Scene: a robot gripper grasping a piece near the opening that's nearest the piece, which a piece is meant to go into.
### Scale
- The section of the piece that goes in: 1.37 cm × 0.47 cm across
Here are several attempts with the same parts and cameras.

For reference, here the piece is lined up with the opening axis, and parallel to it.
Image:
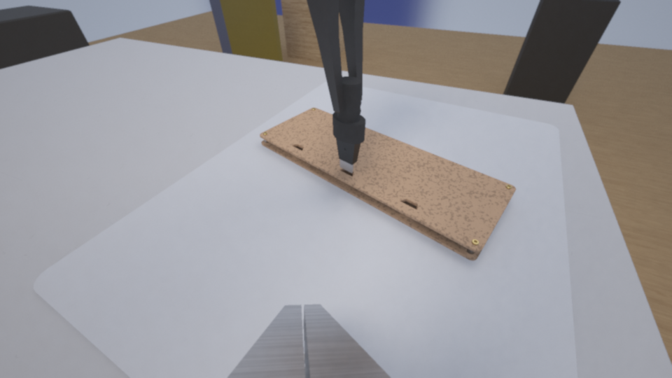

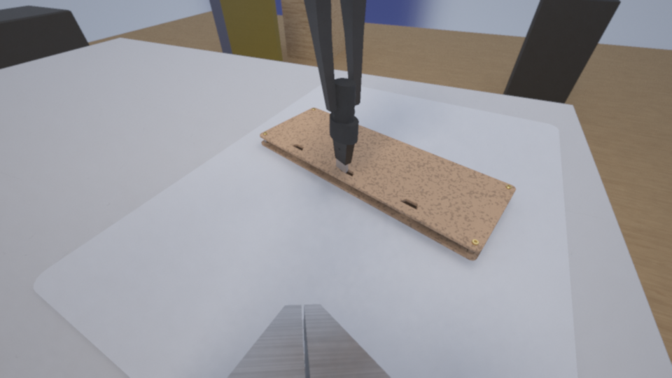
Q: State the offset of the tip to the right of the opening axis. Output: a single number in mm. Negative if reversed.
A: -4

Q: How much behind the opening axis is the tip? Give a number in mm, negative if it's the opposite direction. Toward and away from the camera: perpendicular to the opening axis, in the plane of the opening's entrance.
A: 3

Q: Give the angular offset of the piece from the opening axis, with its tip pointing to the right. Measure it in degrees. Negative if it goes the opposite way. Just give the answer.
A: -0.5

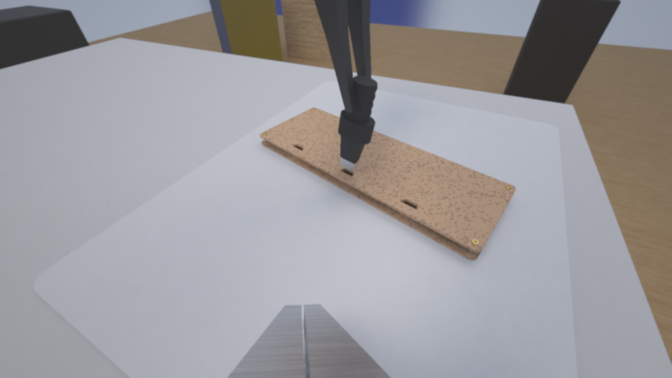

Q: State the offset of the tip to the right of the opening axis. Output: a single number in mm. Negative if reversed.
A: 0

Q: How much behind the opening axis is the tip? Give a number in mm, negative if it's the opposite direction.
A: 0

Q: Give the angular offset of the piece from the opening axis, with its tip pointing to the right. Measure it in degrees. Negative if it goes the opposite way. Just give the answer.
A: -8.0

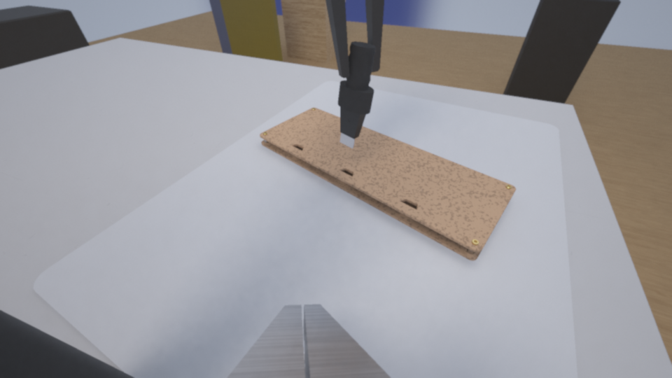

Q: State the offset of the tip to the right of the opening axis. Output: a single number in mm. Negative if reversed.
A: 0

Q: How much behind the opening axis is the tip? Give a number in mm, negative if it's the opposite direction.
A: 7

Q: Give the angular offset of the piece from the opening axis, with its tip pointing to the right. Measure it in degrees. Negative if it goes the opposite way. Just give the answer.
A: -6.6

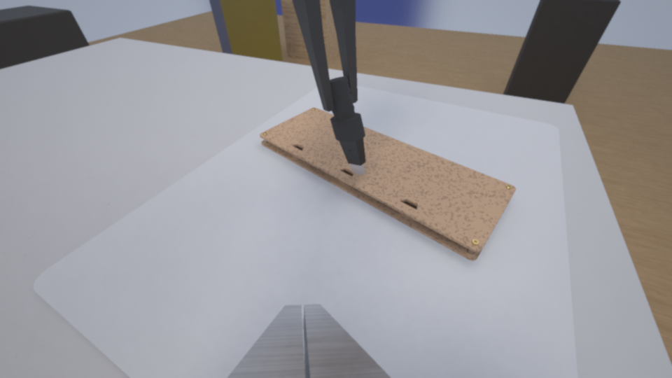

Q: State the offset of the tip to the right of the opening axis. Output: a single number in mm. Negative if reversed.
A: 10

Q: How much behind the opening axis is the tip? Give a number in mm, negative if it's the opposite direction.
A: -7

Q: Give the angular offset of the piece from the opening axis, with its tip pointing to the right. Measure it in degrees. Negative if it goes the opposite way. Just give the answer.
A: 15.5

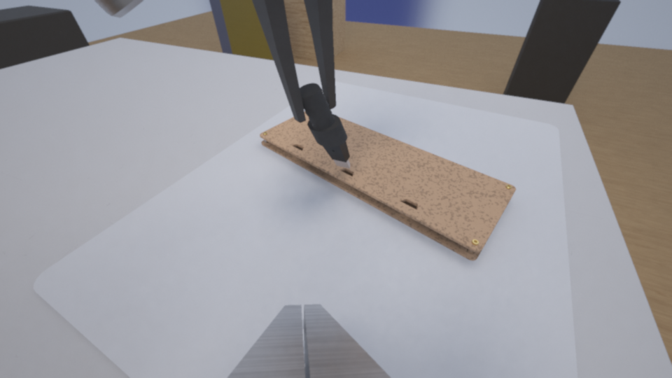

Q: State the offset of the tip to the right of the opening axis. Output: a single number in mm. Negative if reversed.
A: -3

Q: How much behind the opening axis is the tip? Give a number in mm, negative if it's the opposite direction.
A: -1

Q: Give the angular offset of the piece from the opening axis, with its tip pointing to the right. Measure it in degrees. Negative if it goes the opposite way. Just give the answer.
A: 18.7

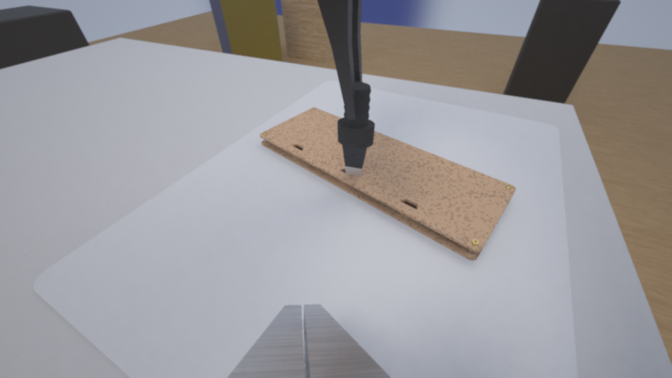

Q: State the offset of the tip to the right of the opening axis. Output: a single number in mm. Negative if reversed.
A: 5

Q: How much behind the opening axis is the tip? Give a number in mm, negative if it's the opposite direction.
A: -4

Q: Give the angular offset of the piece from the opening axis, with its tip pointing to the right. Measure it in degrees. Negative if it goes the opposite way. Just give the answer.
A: 0.0

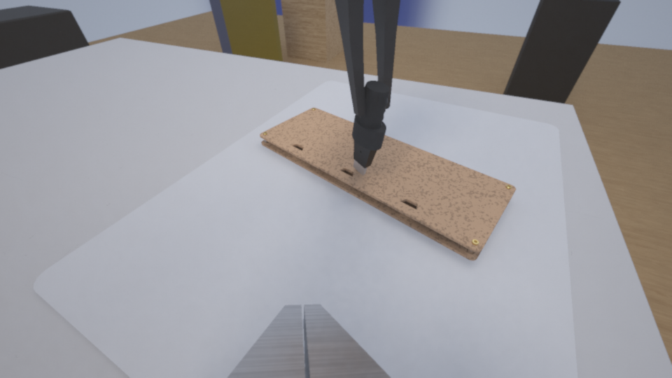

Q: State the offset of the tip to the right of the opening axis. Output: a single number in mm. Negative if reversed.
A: 11

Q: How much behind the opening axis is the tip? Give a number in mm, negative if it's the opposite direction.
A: -1

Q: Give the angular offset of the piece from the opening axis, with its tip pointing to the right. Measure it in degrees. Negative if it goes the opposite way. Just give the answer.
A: -6.0
